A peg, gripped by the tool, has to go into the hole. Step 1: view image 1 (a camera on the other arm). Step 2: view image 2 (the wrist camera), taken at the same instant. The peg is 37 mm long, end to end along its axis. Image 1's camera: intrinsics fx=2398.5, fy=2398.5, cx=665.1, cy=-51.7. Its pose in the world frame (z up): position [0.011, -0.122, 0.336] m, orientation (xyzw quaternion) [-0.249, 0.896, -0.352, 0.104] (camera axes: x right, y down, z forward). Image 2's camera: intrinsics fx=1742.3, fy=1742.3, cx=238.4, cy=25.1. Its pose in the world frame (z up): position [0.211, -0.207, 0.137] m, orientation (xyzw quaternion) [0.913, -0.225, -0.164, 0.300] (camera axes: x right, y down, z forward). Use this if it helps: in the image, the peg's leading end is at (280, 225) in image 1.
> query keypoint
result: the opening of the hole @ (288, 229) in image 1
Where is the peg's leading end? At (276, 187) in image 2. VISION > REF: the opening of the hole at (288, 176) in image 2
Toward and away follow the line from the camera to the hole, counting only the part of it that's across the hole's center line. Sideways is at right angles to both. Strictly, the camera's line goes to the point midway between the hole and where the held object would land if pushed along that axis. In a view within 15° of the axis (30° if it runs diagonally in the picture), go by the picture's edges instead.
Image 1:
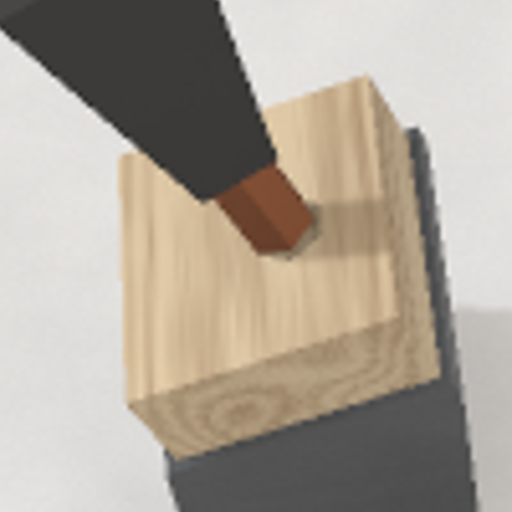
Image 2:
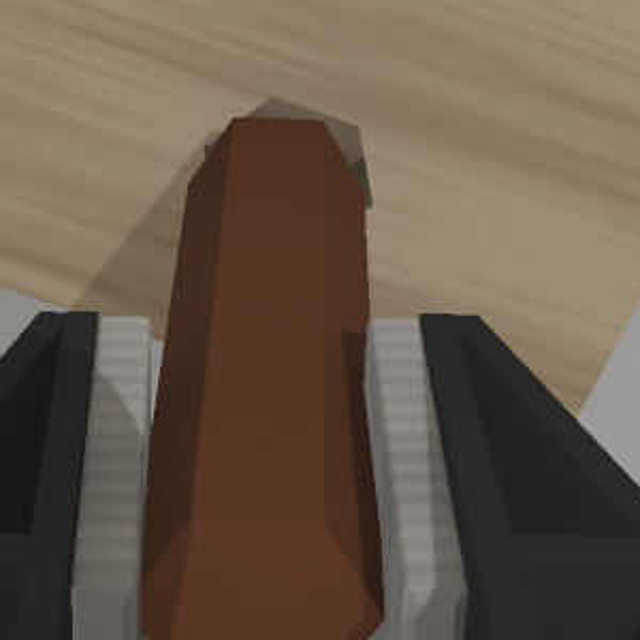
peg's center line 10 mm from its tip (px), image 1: (248, 185)
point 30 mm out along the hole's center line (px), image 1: (201, 108)
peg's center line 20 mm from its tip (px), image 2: (266, 378)
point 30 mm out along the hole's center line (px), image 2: (252, 499)
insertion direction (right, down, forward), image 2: [0.08, -0.41, 0.91]
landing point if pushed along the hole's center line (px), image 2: (278, 167)
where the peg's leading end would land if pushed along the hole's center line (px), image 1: (286, 234)
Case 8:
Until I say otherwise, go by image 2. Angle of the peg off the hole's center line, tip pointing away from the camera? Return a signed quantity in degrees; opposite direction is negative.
2
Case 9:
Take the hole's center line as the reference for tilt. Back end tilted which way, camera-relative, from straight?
Toward the camera.
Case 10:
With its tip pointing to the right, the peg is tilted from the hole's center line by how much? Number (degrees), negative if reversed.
-2
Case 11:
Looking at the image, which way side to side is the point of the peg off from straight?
Left
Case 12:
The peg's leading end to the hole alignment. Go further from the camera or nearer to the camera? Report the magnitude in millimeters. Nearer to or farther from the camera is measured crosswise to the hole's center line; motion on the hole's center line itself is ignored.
1 mm further
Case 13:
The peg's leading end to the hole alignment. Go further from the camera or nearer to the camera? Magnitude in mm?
1 mm further
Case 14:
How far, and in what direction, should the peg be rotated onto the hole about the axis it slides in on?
18 degrees clockwise
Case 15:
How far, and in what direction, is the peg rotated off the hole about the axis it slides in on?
18 degrees counterclockwise
